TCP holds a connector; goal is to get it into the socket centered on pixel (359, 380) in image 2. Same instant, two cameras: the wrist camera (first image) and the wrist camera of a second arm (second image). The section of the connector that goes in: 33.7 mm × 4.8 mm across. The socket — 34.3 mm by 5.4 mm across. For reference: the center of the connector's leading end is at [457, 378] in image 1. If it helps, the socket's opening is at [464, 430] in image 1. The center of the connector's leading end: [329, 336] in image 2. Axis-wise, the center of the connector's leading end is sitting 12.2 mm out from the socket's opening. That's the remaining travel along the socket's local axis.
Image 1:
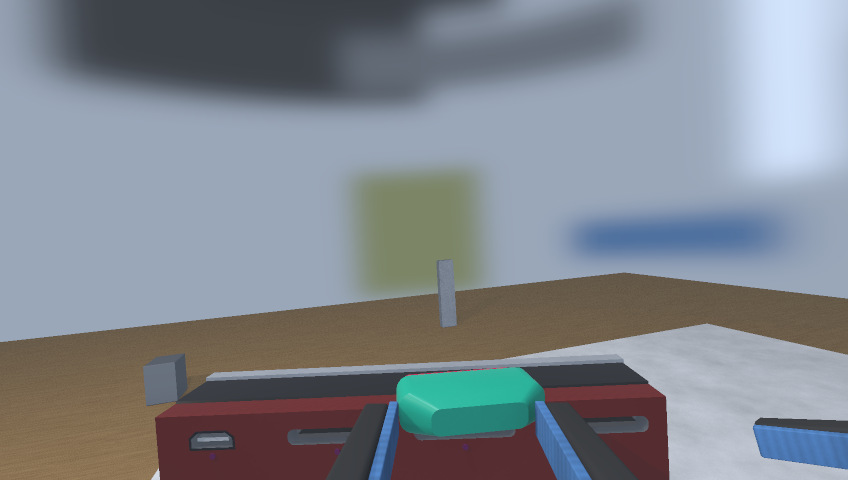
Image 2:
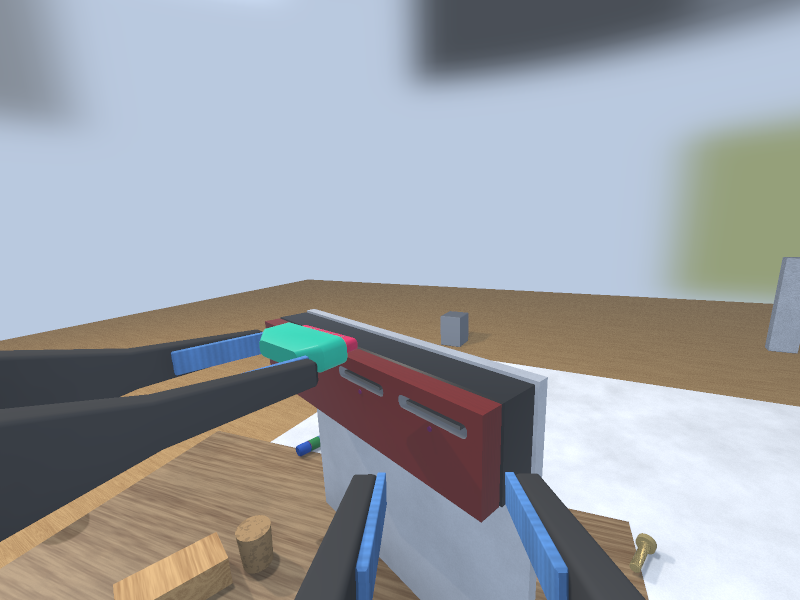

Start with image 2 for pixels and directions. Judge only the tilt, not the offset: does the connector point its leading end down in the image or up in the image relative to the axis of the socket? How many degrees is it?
Up, 4 deg

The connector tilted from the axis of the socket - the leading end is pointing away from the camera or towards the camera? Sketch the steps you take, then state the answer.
If it were straight, the connector would be seen about 62° from end-on
It's seen about 53° from end-on
Its rear end leans 62 - 53 = 9° towards the camera, so its leading end points away from the camera
=> Away

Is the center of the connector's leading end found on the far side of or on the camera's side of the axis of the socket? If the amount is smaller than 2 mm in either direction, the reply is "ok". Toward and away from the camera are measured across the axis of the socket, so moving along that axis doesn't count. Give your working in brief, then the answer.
Image 2: leading end at [329, 336], socket at [359, 380]
Image 1: leading end at [457, 378], socket at [464, 430]
Let g be the gap along the axis, d the offset away from image 2's camera, and s the offset downward in image 2
s ≈ -21.9 mm
In image 2 it looks 6.0 mm out along the axis: 0.86 g + 0.5 d + 0.04 s = 6.0
In image 1 it looks 0.0 mm across the axis (right is positive): -0.95 d + 0.32 s = 0.0
Solving: g = 12.3 mm, d = -7.4 mm
=> Camera's side

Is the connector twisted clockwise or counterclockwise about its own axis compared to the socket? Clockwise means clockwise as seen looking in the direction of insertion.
Clockwise
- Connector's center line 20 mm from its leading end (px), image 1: [475, 410]
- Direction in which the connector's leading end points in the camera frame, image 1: [-0.14, -0.03, 0.99]
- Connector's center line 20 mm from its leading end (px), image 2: [288, 350]
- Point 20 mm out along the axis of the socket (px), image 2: [319, 394]
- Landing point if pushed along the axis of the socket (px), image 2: [353, 330]
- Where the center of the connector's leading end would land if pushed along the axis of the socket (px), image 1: [455, 363]

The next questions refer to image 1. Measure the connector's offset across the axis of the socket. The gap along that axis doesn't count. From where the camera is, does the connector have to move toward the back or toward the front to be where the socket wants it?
back

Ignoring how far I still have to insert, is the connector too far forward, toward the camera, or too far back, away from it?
It's too far forward.
